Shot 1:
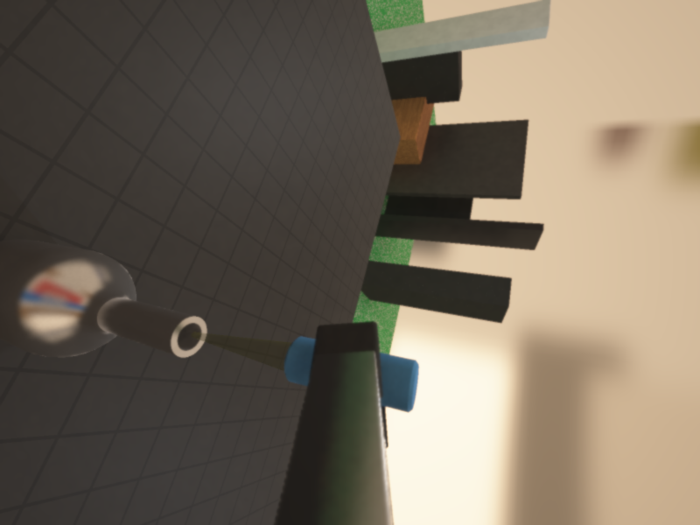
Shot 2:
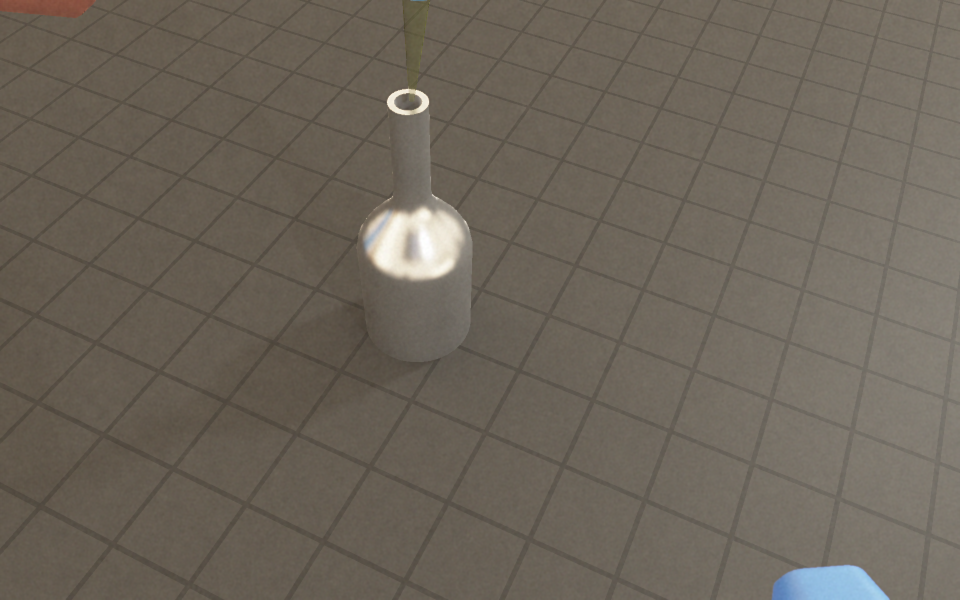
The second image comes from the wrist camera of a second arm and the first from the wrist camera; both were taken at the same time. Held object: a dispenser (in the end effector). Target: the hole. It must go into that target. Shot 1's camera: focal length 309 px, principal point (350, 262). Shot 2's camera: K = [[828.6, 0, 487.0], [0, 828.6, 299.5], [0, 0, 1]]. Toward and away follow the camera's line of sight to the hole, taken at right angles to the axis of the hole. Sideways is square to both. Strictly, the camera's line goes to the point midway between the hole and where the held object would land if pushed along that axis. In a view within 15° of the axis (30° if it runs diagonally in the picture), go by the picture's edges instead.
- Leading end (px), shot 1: (193, 334)
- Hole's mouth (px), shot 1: (189, 336)
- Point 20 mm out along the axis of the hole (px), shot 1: (229, 348)
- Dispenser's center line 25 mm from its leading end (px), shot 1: (247, 347)
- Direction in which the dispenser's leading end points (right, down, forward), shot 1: [-0.94, -0.10, 0.33]
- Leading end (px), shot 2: (411, 100)
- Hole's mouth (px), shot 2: (408, 101)
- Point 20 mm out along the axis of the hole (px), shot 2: (405, 55)
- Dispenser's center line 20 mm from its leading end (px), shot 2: (413, 53)
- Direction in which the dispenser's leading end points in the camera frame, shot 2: [-0.11, 0.64, 0.76]
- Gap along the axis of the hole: 0 mm
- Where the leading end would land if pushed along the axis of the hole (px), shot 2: (411, 100)
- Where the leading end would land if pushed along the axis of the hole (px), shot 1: (193, 334)

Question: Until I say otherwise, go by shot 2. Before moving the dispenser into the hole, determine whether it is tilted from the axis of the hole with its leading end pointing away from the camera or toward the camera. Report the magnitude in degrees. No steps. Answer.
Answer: Toward, 0.3°

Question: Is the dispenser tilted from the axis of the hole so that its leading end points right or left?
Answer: Left

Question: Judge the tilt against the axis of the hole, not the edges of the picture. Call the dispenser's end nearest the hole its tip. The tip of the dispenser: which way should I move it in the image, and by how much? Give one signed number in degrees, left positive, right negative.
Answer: -4.1°

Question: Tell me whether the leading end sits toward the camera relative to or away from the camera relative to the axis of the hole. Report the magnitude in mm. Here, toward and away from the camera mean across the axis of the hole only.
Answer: 0 mm

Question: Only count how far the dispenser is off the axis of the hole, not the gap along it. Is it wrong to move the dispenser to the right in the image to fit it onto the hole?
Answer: Yes

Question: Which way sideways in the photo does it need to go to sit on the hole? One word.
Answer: left

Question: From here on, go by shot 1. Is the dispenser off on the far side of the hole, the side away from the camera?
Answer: Yes

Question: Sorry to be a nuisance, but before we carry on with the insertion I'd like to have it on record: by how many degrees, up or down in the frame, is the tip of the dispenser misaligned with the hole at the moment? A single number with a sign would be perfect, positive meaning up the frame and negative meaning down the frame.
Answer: -2.5°

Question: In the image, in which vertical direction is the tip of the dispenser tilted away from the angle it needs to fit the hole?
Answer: Down
